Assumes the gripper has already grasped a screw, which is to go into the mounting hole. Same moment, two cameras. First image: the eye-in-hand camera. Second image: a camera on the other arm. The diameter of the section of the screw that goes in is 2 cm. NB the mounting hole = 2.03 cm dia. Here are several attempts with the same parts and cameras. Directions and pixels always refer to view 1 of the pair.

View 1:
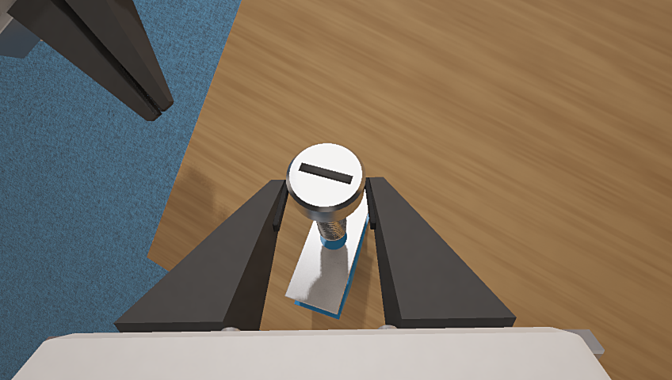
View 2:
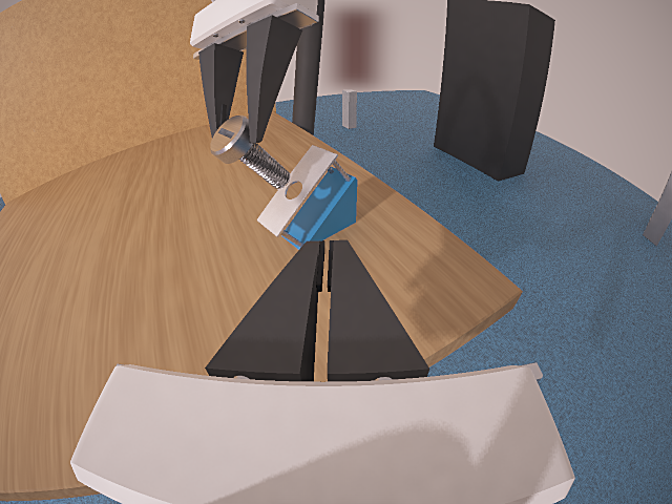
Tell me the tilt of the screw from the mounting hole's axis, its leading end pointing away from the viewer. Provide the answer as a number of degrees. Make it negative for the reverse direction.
0
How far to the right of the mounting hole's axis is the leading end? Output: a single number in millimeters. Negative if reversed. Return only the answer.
0.0
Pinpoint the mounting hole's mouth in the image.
(333, 236)
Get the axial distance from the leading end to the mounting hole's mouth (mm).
18.2

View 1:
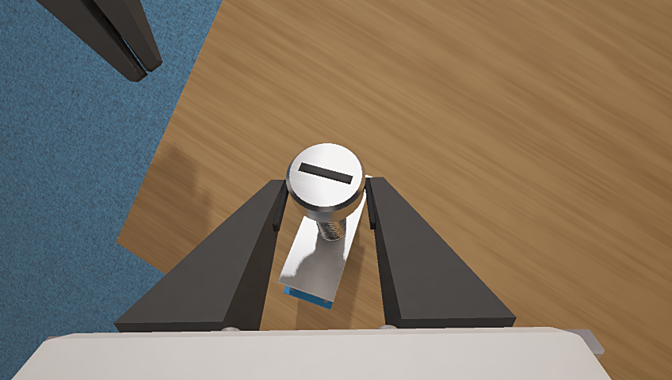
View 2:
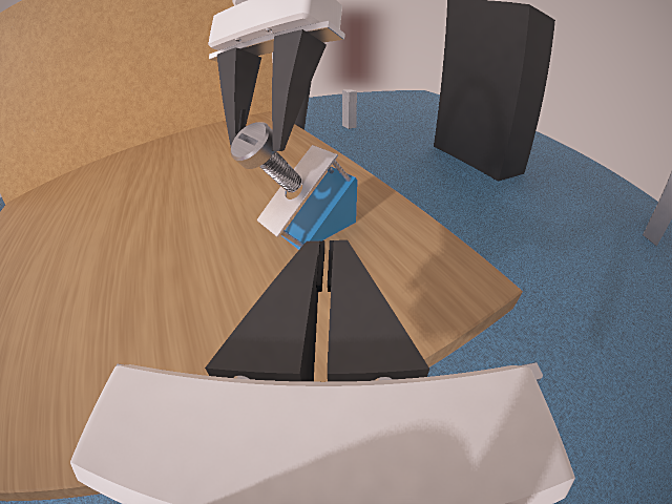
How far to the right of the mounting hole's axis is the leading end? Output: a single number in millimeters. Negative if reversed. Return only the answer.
2.2
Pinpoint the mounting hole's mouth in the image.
(330, 220)
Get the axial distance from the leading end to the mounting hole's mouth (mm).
1.3

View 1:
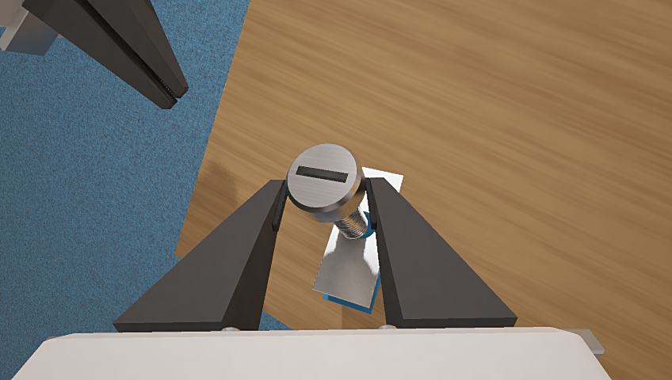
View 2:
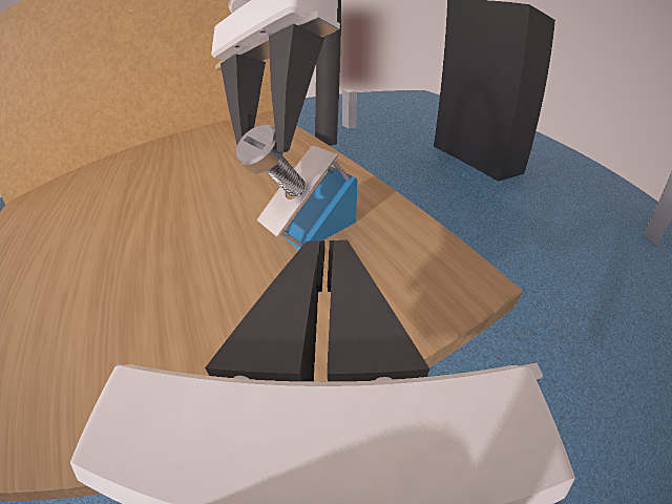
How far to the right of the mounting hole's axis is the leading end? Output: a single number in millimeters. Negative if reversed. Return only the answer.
-5.5
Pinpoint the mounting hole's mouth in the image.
(361, 224)
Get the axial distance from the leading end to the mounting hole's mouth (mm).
1.4
